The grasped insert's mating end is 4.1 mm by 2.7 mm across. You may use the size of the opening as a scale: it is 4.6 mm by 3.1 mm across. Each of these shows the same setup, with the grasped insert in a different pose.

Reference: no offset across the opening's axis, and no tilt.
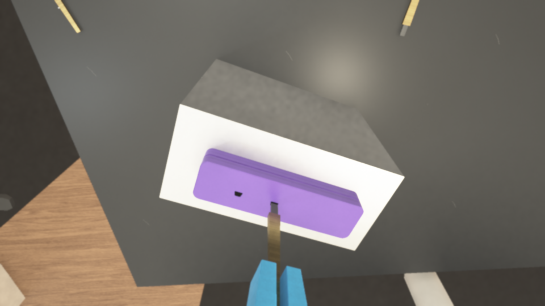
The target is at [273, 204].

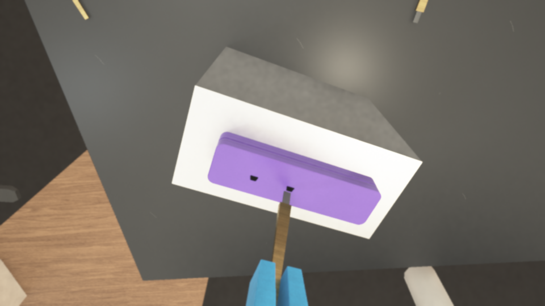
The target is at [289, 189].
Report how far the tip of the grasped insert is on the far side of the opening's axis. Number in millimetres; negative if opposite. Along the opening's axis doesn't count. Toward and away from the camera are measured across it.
0.2
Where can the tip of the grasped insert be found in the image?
[286, 193]

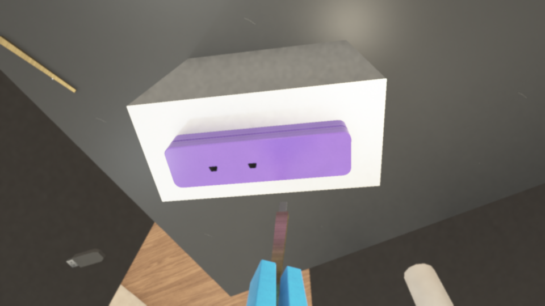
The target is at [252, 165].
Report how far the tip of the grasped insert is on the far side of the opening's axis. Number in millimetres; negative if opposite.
22.2
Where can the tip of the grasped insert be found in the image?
[283, 203]

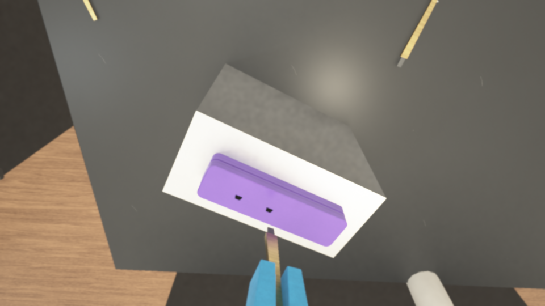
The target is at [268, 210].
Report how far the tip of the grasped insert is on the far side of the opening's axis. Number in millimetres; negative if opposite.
0.4
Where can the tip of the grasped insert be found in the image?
[270, 229]

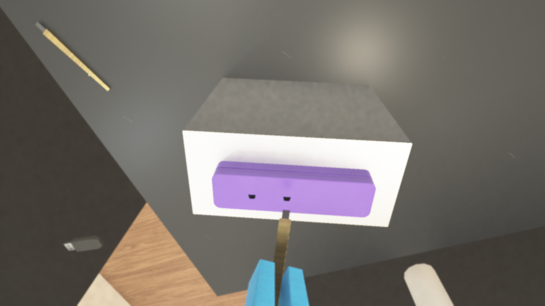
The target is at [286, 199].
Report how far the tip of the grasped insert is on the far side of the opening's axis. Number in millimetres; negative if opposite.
-0.1
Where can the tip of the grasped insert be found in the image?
[286, 211]

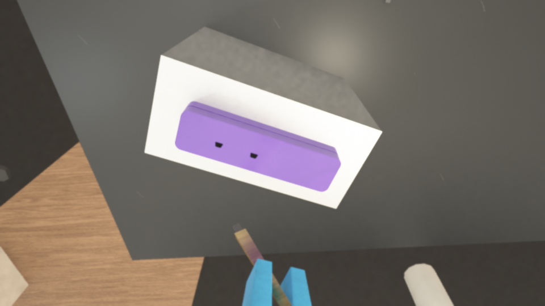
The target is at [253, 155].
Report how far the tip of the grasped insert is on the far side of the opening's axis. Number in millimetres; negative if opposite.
31.5
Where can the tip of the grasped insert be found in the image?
[236, 226]

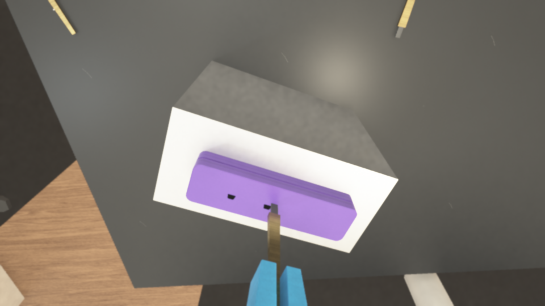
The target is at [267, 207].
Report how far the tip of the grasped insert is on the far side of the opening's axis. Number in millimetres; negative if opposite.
-1.3
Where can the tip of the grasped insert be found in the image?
[273, 205]

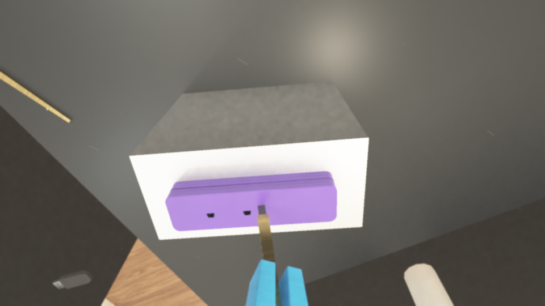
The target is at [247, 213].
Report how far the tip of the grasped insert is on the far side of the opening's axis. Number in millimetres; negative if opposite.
-5.4
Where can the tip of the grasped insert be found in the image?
[261, 206]
